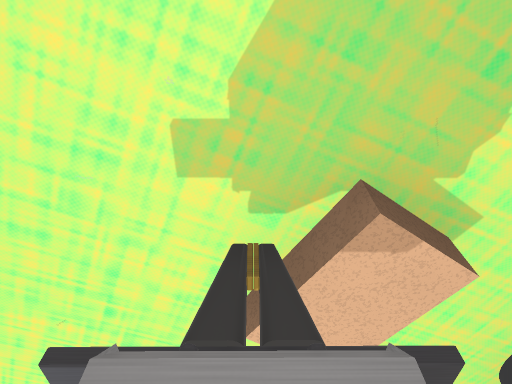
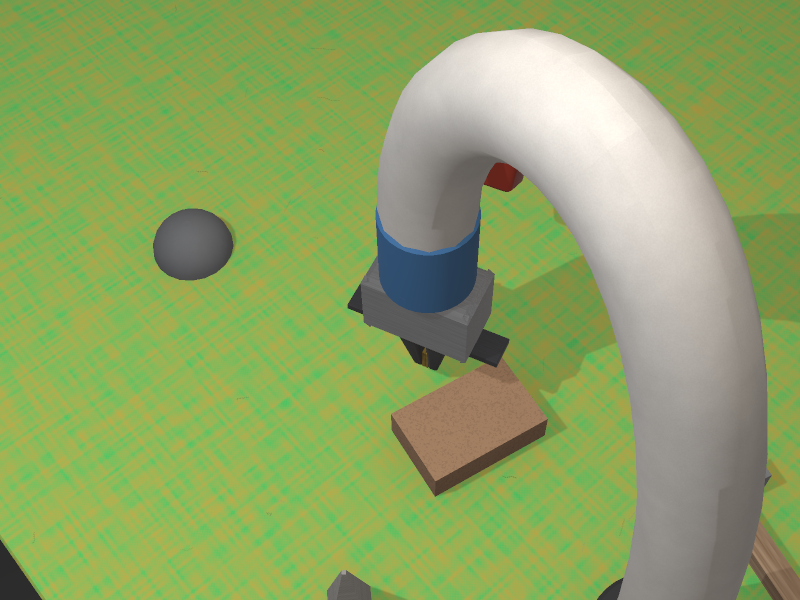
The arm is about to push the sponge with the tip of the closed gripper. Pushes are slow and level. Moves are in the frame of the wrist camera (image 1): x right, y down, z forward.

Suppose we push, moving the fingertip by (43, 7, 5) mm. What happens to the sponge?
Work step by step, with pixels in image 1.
The push goes from (253, 248) to (345, 262).
In image 1, it goes mostly right.
The center of mass is at (346, 287). Projected to the push's height, it's at (349, 296).
The push's line passes above the center of mass.
Pushing right, above the center of mass, turns it clockwise.
Answer: It slides, and turns clockwise by about 20° (seen from above).

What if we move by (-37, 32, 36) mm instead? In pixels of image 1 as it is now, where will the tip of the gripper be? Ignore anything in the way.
(186, 294)

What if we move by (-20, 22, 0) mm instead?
(208, 299)

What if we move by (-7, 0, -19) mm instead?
(233, 257)

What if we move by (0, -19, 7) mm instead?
(252, 205)
